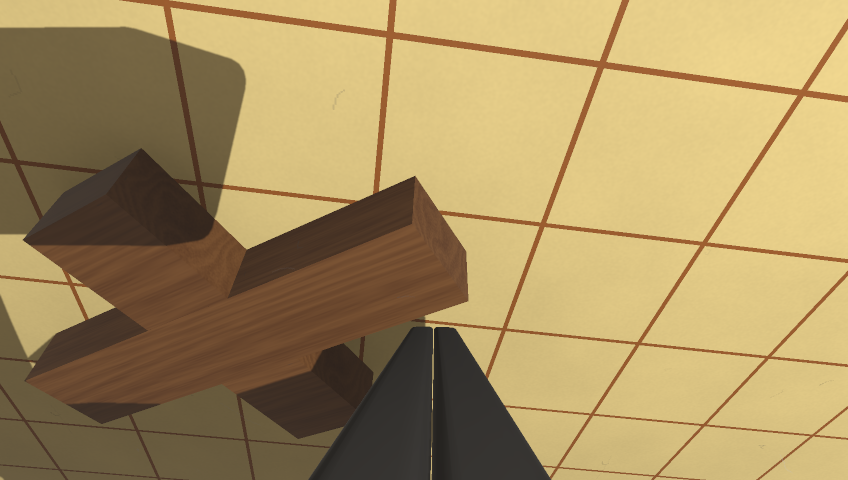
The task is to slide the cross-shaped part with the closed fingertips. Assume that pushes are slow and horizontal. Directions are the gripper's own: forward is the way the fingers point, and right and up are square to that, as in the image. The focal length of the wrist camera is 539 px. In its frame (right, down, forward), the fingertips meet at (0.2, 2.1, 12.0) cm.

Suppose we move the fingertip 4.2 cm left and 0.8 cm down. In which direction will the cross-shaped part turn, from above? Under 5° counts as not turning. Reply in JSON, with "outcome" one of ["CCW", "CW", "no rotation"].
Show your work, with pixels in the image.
The push goes from (433, 336) to (254, 354).
In the image, it goes mostly left.
The center of mass is at (233, 319). Projected to the push's height, it's at (231, 325).
The push's line passes below the center of mass.
Pushing left, below the center of mass, turns it clockwise.
Answer: {"outcome": "CW"}
